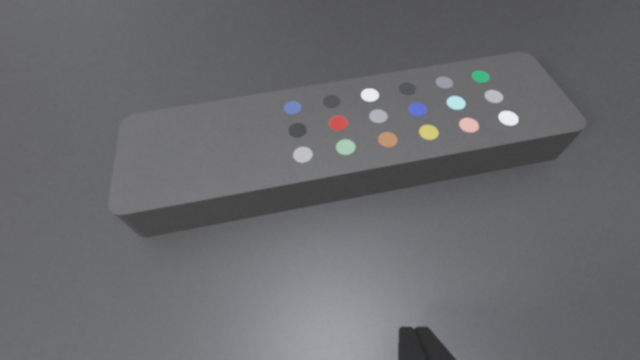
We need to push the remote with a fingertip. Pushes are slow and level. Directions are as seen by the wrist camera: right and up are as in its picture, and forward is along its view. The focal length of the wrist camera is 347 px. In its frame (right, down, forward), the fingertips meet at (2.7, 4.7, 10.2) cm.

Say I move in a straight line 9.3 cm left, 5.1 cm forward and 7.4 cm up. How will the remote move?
It slides, and turns clockwise by about 25° (seen from above).

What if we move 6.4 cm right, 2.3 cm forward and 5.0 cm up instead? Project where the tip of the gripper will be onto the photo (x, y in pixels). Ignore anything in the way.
(572, 170)
